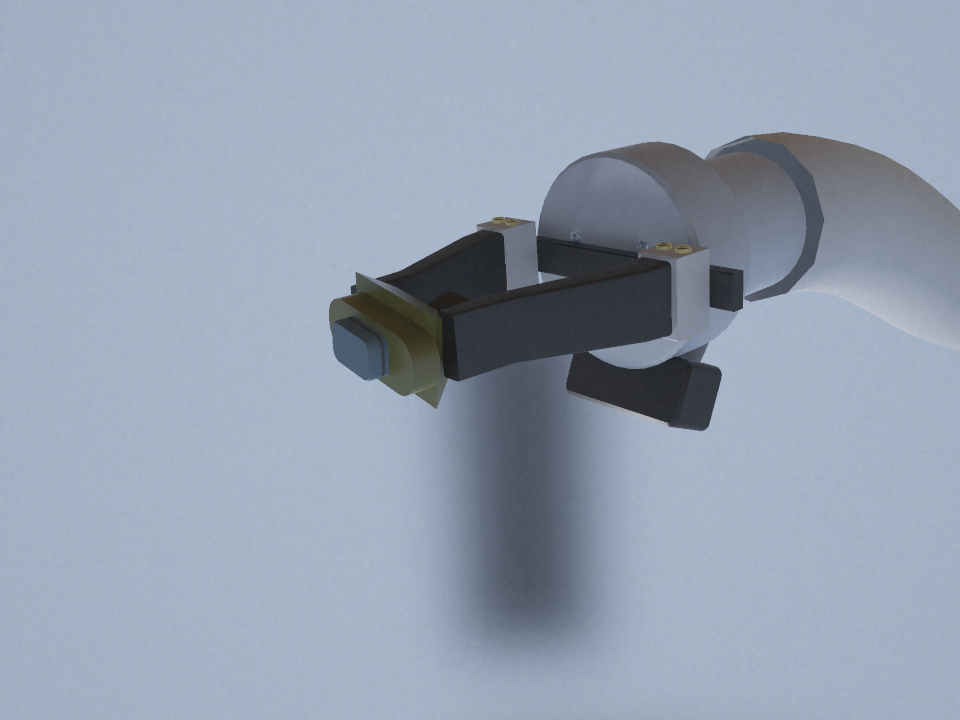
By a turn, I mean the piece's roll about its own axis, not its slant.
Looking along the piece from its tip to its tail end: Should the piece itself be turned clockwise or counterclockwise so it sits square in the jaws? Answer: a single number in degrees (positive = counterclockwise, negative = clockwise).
8
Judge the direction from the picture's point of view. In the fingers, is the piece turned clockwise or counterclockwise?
Clockwise
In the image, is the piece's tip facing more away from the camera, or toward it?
Toward
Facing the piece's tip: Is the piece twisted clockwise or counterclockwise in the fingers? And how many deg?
Clockwise, 8°
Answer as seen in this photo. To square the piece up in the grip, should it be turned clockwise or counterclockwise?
Counterclockwise
